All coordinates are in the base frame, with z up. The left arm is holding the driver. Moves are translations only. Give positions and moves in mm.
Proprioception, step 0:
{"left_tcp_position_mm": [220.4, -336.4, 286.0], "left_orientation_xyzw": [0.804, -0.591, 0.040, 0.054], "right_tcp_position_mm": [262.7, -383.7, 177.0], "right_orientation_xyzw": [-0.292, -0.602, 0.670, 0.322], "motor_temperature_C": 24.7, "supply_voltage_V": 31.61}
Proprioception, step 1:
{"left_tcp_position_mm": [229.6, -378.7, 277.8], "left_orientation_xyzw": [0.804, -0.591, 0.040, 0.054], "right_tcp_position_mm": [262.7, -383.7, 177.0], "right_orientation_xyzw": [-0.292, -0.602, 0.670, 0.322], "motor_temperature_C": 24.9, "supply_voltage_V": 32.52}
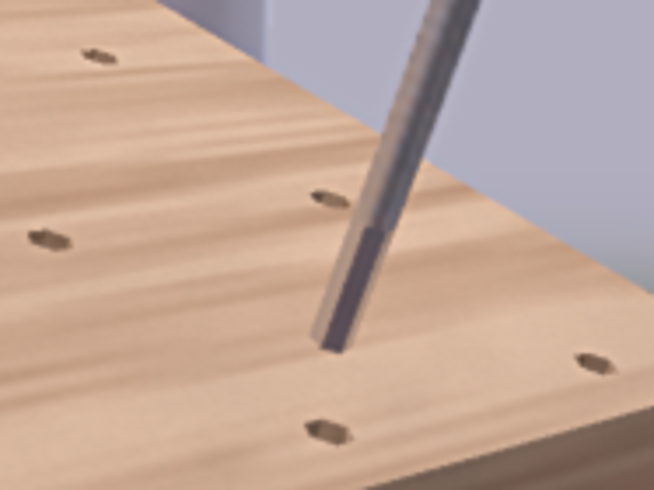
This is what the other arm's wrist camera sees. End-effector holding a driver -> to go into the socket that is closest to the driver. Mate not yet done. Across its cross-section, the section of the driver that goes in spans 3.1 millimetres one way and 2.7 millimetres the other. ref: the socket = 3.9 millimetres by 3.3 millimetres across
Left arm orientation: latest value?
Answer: [0.804, -0.591, 0.040, 0.054]
